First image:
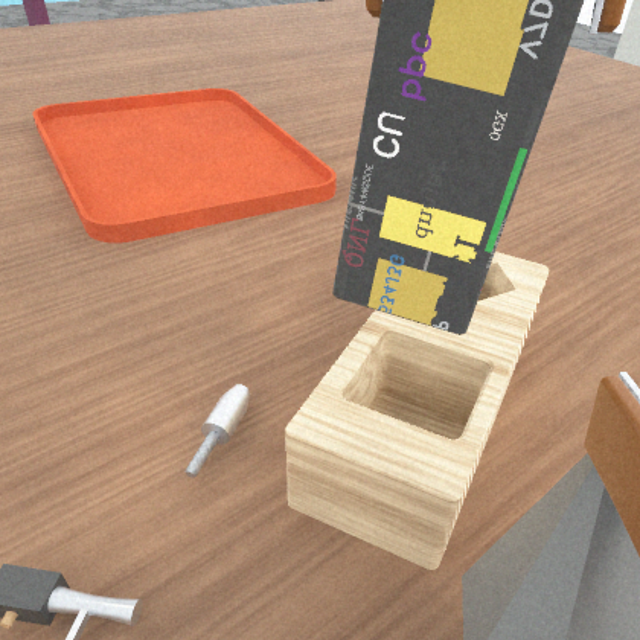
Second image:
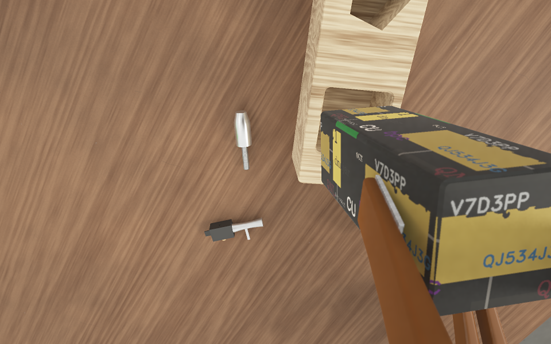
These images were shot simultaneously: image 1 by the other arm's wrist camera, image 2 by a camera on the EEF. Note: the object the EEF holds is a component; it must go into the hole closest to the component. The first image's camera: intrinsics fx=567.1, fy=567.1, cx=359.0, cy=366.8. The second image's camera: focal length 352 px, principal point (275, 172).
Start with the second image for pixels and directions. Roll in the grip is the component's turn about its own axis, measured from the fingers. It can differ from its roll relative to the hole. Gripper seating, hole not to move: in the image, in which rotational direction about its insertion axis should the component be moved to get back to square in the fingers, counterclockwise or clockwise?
Clockwise
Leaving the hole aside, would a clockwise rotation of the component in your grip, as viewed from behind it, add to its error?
No
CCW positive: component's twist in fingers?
+3°
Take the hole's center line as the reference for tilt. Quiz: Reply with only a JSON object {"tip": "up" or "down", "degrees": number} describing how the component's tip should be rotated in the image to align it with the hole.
{"tip": "up", "degrees": 6}
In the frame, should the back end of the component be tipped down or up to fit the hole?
down
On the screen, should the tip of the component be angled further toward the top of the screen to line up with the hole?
Yes
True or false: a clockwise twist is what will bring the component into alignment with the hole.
True
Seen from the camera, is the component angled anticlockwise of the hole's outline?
Yes
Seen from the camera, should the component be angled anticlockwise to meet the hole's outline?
No
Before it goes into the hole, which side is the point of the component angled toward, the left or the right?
It's angled toward the left.
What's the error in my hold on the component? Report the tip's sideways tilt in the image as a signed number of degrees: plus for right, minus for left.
-5°
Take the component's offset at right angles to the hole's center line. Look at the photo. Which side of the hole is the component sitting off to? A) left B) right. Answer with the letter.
A
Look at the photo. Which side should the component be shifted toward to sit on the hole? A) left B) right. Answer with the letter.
B
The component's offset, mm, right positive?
-7.2 mm
